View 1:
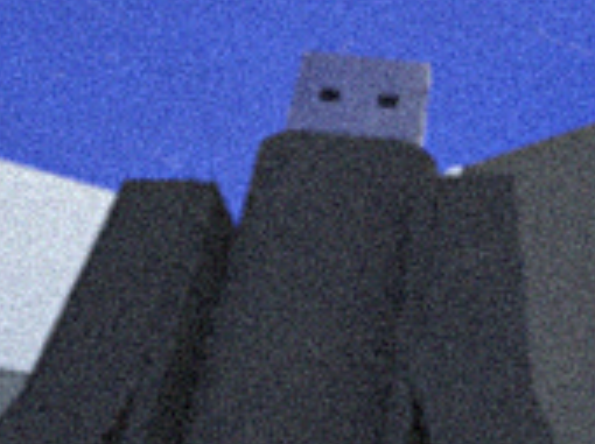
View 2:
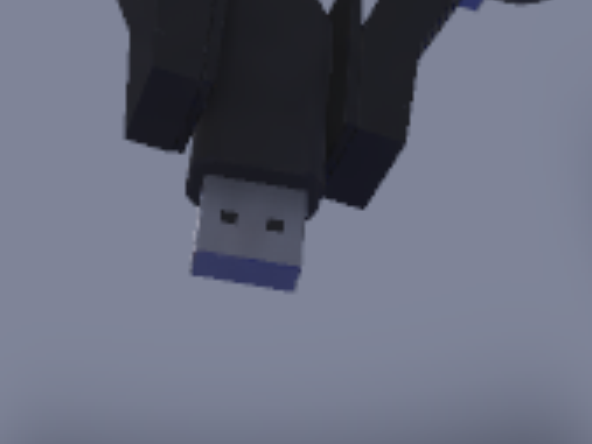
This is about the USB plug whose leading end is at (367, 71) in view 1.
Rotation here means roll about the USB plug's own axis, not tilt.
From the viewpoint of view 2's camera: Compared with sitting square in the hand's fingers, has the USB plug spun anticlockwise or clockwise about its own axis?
Anticlockwise
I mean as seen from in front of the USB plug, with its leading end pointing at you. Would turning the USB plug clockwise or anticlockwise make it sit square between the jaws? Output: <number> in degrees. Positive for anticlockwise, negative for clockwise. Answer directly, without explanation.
-10
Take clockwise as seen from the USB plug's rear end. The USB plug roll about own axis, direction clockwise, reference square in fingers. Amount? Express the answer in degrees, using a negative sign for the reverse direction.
10
